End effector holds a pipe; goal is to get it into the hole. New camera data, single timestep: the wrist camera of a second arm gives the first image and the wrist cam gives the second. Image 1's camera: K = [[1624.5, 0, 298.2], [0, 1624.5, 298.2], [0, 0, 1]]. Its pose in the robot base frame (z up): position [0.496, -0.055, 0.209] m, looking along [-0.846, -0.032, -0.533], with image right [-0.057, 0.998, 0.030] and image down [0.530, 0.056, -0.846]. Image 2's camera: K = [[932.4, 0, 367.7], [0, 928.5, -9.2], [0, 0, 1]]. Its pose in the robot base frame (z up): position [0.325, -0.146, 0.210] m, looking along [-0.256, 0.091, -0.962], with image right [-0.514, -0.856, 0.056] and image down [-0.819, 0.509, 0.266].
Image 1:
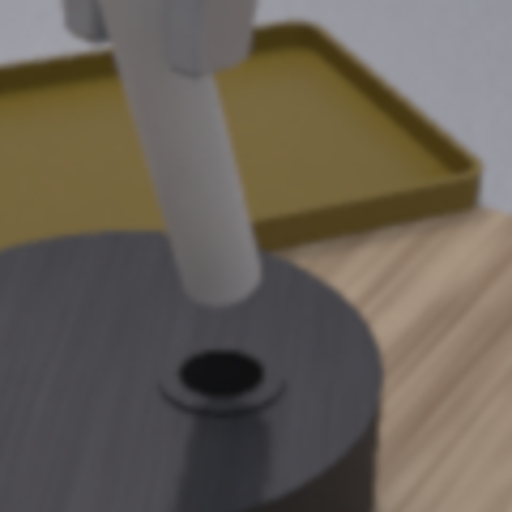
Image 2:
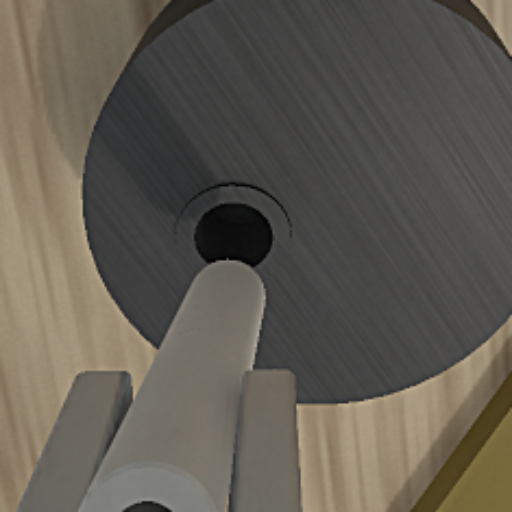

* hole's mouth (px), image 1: x=221, y=373
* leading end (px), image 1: x=222, y=276
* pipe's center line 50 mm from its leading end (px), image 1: x=163, y=62
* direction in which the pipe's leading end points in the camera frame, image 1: [0.15, 0.67, 0.73]
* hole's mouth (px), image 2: x=233, y=237
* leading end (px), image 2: x=227, y=298
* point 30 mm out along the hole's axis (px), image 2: x=219, y=325
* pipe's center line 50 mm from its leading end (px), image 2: x=192, y=401
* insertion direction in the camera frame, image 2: [-0.06, -0.27, 0.96]
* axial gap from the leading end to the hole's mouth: 20.7 mm
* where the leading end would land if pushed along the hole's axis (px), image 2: x=236, y=240
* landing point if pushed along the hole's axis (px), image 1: x=221, y=371
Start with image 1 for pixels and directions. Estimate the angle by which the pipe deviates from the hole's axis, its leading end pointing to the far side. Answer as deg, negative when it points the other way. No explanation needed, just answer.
15
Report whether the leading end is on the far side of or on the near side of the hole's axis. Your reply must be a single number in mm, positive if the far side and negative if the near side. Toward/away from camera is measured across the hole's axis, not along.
0.8
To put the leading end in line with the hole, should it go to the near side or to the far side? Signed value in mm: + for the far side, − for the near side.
-0.8
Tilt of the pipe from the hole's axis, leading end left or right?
right
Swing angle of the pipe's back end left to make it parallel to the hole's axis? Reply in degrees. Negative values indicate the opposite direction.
-11
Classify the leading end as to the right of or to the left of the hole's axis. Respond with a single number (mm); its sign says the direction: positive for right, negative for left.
0.0
